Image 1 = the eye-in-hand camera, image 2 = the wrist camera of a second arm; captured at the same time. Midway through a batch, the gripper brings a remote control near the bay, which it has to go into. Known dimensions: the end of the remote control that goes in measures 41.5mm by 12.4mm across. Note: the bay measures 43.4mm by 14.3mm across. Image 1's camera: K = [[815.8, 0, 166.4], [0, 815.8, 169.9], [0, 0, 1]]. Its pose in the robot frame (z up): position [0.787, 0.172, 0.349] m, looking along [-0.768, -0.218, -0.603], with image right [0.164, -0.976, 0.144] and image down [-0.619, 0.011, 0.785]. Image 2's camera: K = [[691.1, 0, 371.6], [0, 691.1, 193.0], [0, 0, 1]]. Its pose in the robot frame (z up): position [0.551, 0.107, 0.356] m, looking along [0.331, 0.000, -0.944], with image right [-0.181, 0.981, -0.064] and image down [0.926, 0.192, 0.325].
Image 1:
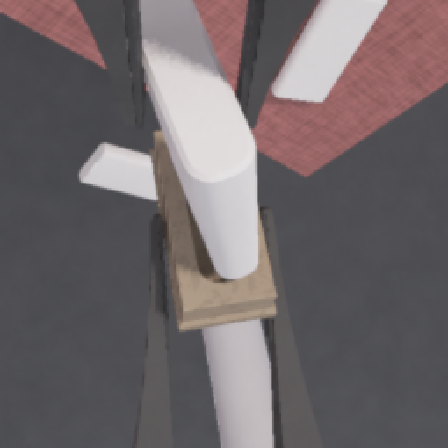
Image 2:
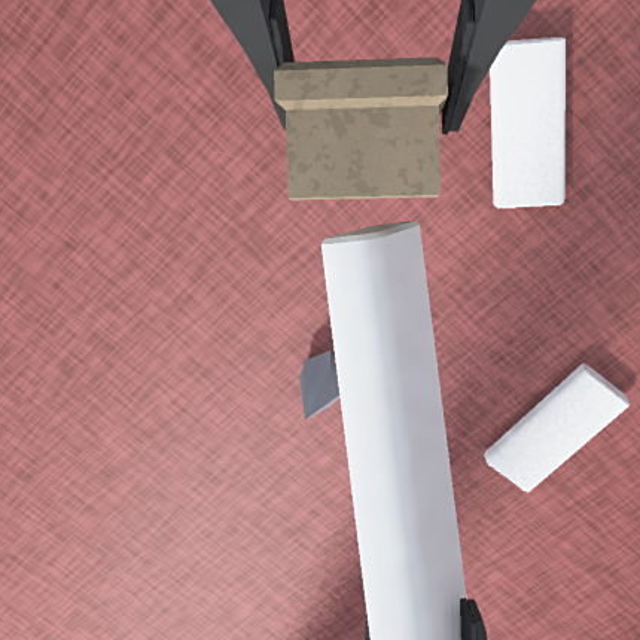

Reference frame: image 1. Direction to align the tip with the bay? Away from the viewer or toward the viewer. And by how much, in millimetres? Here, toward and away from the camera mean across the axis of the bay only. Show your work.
Image 1: tip at [215, 209], bay at [212, 210]
Image 2: tip at [374, 228], bay at [375, 190]
Let g be the gap along the axis, d the offset away from image 1's camera, and s the offset to the right in image 1
s ≈ 0.8 mm
In image 1 it looks 0.3 mm out along the axis: 0.32 g + 0.95 d = 0.3
In image 2 it looks 8.0 mm out along the axis: 1.0 g - 0.05 d + 0.01 s = 8.0
Solving: g = 7.9 mm, d = -2.3 mm
Final answer: 2.3 mm away

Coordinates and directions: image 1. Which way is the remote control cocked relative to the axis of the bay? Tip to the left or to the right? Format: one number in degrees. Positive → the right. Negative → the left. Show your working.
Tip at [215, 209]
50 mm back along its center line: [202, 153]
If it were straight, that would be at [223, 137]
The difference has a component of 18.8 px to the left
At about 4.47 px/mm, that's 18.8 / 4.47 = 4.2 mm
Its back end leans asin(4.2 / 50) = 5° that way, so its tip points to the right
Final answer: 5

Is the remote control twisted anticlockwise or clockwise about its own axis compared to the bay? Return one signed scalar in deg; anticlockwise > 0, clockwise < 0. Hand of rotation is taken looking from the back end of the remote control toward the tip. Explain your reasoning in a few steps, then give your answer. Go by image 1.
Across its tip, its midline runs from [198, 216] to [232, 202]
Matched to the bay, that would run from [197, 212] to [233, 205]
So it's rolled about 11° anticlockwise
Final answer: 11

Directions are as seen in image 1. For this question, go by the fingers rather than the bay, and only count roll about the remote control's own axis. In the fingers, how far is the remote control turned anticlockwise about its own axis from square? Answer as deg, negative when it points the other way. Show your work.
Across its tip, its midline runs from [198, 216] to [232, 202]
Square in the fingers, that would run from [197, 209] to [233, 209]
So it's rolled about 23° anticlockwise
Final answer: 23

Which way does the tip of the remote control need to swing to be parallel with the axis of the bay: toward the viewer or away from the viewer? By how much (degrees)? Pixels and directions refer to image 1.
5 degrees toward
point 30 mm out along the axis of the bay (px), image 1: [216, 173]
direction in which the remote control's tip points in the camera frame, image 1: [0.11, 0.30, 0.95]
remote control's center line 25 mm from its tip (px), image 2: [389, 346]
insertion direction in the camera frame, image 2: [-0.03, -1.00, -0.05]
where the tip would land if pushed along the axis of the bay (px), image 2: [373, 191]
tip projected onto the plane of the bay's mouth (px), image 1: [214, 218]

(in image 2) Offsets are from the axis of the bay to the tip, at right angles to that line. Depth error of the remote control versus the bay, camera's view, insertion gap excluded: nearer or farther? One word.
nearer

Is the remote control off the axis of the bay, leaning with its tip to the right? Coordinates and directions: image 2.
no
